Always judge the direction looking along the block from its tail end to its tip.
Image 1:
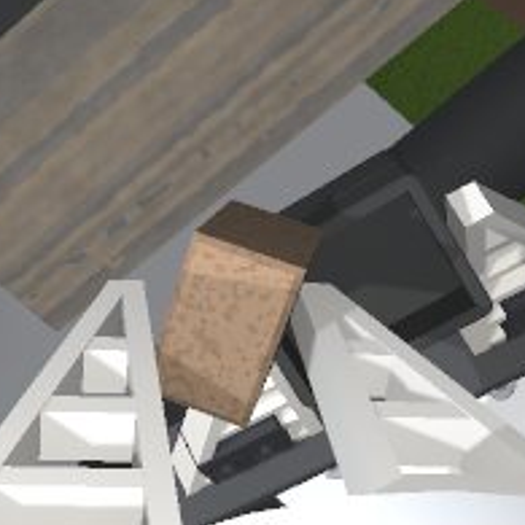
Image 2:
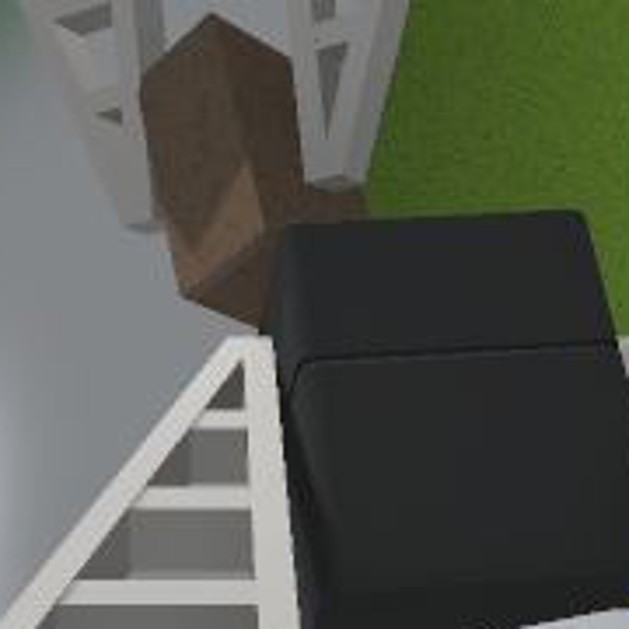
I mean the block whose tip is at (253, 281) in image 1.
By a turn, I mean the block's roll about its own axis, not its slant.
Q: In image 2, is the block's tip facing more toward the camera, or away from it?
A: toward

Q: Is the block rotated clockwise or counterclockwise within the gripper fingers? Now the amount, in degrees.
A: clockwise, 16°
